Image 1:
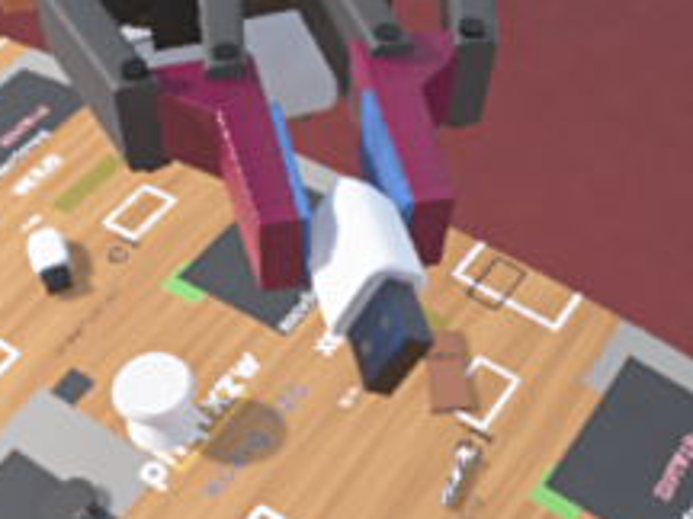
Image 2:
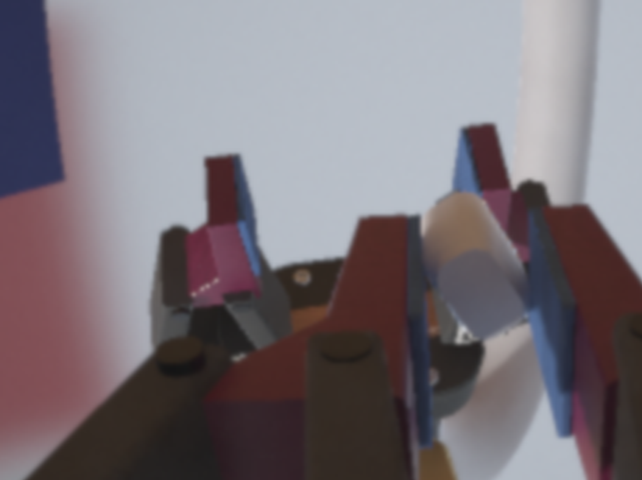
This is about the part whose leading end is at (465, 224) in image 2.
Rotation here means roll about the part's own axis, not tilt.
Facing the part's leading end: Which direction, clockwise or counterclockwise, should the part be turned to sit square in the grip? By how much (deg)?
30° counterclockwise

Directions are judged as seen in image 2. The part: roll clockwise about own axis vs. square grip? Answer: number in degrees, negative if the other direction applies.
-30

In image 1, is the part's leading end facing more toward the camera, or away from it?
Toward
